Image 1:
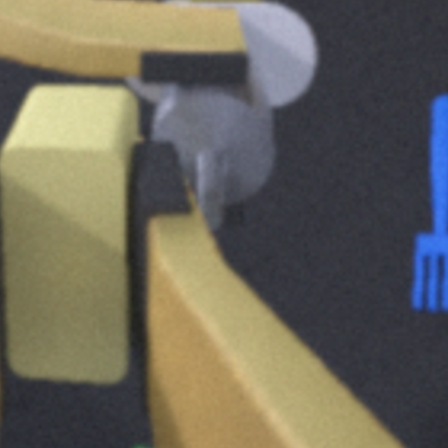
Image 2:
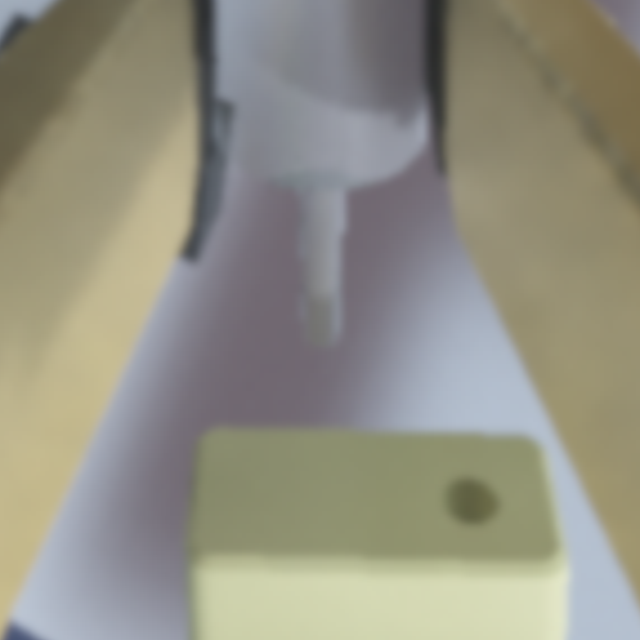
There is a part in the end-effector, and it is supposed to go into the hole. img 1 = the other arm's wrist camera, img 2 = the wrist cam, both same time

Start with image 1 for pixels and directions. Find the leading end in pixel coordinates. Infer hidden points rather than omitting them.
[209, 219]
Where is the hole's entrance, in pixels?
[78, 135]
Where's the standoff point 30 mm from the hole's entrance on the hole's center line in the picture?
[103, 58]
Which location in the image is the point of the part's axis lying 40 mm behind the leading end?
[213, 103]
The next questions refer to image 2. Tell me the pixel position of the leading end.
[321, 334]
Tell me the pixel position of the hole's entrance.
[470, 500]
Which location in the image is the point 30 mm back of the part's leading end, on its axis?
[319, 32]
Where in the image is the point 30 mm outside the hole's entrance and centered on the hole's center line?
[477, 166]
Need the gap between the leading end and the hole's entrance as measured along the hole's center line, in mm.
1.1 mm
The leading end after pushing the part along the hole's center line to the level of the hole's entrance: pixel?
[321, 345]
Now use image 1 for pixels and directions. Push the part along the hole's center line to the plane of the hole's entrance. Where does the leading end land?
[209, 223]
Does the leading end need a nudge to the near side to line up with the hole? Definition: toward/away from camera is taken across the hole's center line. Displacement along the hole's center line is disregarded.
Yes
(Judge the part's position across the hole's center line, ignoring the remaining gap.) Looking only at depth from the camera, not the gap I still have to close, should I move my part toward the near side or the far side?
Toward the near side.
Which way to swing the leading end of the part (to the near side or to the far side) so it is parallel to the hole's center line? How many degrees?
0 degrees
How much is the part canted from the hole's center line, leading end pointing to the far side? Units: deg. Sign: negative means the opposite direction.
0
